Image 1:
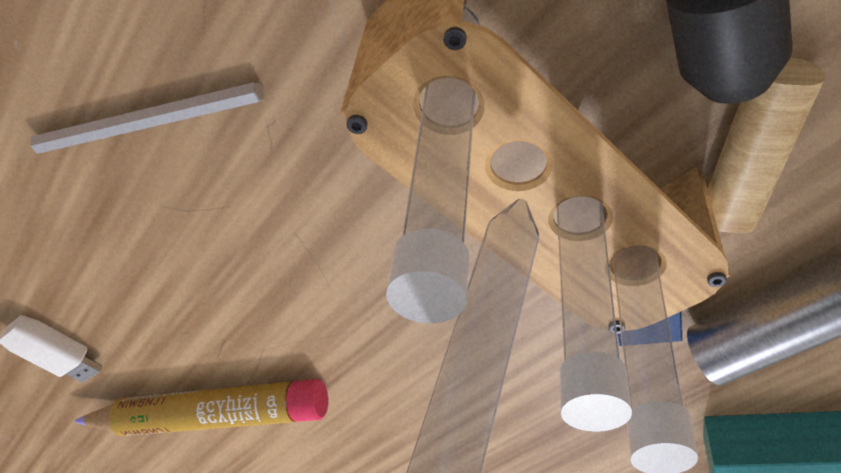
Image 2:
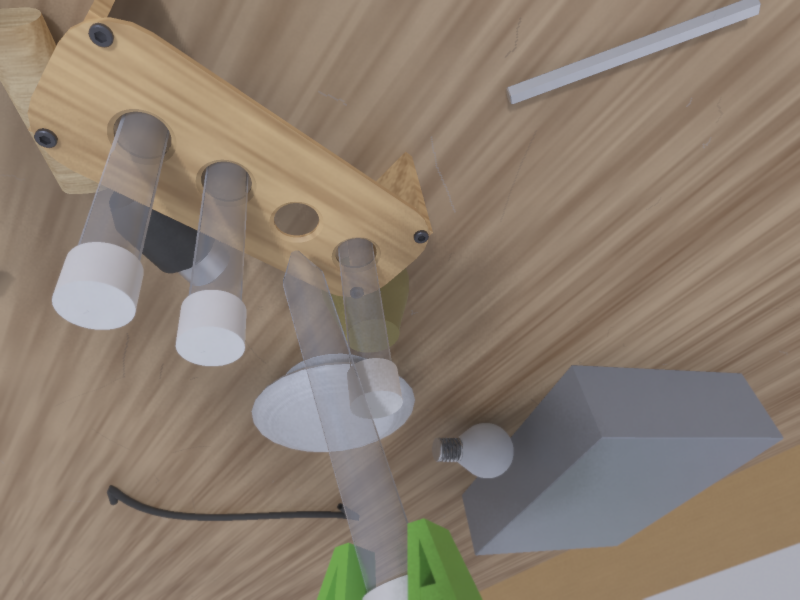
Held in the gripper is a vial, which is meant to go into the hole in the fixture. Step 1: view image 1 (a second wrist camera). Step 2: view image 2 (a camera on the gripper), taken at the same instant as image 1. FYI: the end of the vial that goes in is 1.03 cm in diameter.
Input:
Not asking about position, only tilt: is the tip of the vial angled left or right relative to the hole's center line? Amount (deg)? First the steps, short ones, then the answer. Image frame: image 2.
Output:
Tip at x=295, y=254
50 mm back along its center line: x=348, y=424
If it were straight, that would be at x=301, y=429
The difference has a component of 47.2 px right
At about 5.06 px/mm, that's 47.2 / 5.06 = 9.3 mm
Its back end leans asin(9.3 / 50) = 11° that way, so its tip points left
Answer: 11° left

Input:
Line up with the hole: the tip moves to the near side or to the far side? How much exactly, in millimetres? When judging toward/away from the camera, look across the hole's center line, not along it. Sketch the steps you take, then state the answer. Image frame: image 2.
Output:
Image 2: tip at x=295, y=254, hole at x=296, y=222
Image 1: tip at x=521, y=203, hole at x=518, y=166
Let g be the gap along the axis, d the offset away from image 2's camera, and s the offset to the right in image 2
s ≈ -0.6 mm
In image 2 it looks 7.9 mm out along the axis: 0.65 g + 0.76 d = 7.9
In image 1 it looks 7.6 mm out along the axis: 0.64 g - 0.75 d - 0.15 s = 7.6
Solving: g = 11.9 mm, d = 0.2 mm
Answer: 0.2 mm to the near side

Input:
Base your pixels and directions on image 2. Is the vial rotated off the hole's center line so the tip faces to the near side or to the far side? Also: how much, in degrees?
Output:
1° to the near side
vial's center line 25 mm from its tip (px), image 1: x=496, y=291
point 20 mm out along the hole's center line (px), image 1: x=518, y=232
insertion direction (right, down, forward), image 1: [0.09, -0.72, 0.69]
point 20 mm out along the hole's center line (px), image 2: x=298, y=276
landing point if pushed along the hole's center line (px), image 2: x=294, y=223
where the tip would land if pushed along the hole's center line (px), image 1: x=521, y=165
